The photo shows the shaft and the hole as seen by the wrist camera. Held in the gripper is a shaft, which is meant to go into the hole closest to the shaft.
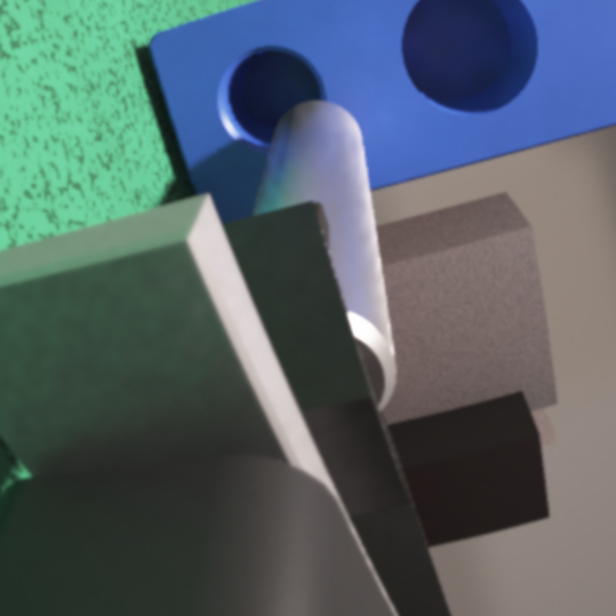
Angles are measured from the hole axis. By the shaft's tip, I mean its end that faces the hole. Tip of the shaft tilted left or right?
Left

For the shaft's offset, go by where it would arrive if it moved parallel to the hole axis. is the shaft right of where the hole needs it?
yes

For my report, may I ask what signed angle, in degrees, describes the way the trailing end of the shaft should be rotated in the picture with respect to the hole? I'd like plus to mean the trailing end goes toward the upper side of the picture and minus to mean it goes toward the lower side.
+7°

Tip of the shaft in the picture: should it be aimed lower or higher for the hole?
lower

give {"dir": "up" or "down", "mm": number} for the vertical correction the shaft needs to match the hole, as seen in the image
{"dir": "up", "mm": 14.3}
